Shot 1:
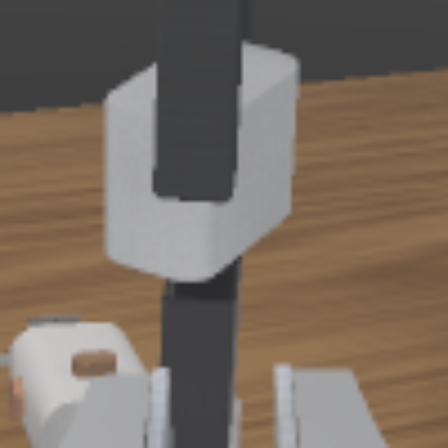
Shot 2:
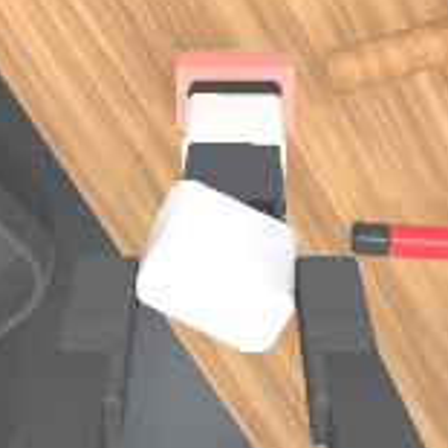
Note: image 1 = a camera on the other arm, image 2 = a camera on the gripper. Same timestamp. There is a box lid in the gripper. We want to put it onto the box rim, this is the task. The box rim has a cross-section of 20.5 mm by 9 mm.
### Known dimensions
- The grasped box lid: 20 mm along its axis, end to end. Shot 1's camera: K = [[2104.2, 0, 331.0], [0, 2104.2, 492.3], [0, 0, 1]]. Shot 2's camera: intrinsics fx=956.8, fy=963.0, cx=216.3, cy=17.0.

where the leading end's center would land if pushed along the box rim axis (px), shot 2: [225, 215]
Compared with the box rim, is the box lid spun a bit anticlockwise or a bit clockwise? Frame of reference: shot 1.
clockwise
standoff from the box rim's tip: 5.8 mm
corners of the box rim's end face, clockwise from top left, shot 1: [173, 237], [243, 241], [235, 305], [161, 300]
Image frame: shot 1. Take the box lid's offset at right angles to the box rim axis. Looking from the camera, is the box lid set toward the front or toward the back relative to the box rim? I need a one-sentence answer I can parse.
It is set toward the front.
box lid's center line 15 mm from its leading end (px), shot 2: [216, 279]
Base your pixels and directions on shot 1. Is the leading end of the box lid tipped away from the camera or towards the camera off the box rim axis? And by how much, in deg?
away, 5.0°
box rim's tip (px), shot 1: [203, 270]
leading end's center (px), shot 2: [225, 232]
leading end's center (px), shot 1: [200, 231]
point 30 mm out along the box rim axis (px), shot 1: [213, 36]
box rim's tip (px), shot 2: [233, 218]
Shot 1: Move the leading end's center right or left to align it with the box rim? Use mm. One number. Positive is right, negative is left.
0.6
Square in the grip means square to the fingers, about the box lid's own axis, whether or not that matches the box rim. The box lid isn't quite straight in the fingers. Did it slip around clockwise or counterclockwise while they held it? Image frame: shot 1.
It slipped around clockwise, 25.8 degrees.
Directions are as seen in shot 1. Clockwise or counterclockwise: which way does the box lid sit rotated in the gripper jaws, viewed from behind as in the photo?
Clockwise
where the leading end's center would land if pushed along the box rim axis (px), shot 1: [198, 274]
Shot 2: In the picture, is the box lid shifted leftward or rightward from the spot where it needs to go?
It's shifted leftward.
